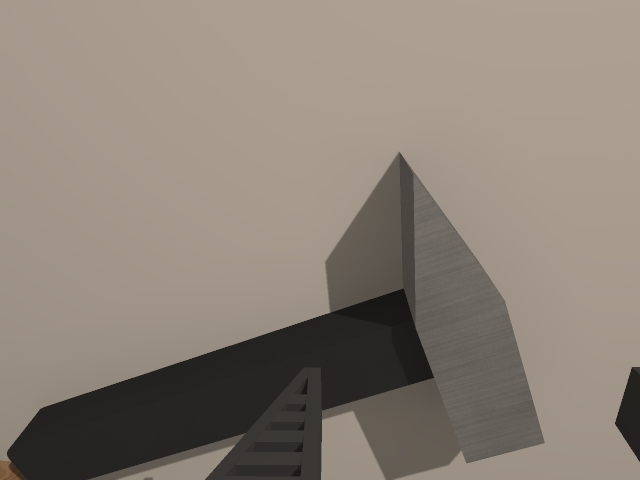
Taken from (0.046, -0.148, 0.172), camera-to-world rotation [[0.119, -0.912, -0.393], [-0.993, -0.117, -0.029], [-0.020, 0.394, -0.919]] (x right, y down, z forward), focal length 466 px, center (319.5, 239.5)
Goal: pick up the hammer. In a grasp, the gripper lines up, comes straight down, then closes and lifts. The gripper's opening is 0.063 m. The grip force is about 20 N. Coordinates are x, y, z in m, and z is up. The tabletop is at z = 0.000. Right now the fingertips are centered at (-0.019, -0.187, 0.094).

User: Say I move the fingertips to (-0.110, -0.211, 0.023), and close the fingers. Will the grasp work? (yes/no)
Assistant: no

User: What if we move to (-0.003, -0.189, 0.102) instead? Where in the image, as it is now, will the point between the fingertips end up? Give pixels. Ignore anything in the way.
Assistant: (515, 358)

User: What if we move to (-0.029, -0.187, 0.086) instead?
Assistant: (451, 404)
